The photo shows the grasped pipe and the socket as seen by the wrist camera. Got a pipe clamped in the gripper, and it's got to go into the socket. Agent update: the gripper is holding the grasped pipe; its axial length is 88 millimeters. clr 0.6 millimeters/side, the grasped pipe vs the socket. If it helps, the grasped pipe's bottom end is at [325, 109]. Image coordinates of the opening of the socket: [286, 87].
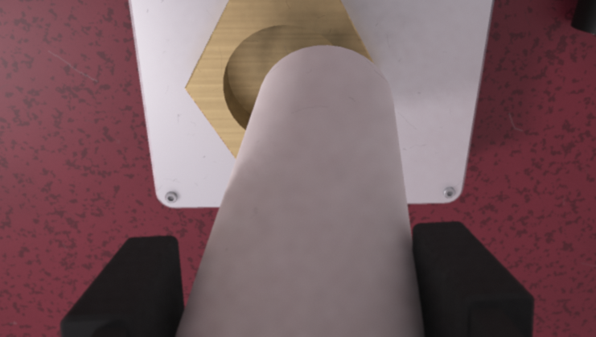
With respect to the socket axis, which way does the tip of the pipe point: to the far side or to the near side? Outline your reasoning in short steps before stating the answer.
Tip at [325, 109]
50 mm back along its center line: [311, 242]
If it were straight, that would be at [347, 216]
The difference has a component of 24.5 px to the far side
At about 4.63 px/mm, that's 24.5 / 4.63 = 5.3 mm
Its rear end leans asin(5.3 / 50) = 6° that way, so its tip points to the near side
Answer: near side
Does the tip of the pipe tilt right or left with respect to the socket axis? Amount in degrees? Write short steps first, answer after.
Tip at [325, 109]
50 mm back along its center line: [311, 242]
If it were straight, that would be at [347, 216]
The difference has a component of 38.5 px left
At about 5.62 px/mm, that's 38.5 / 5.62 = 6.9 mm
Its rear end leans asin(6.9 / 50) = 8° that way, so its tip points right
Answer: right, 8°
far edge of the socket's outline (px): [293, 143]
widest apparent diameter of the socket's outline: 125 px
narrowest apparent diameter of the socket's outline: 118 px
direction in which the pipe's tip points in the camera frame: [0.09, -0.54, 0.83]
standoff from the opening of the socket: 17.5 mm
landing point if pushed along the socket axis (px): [320, 86]
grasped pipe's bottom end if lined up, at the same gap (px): [286, 110]
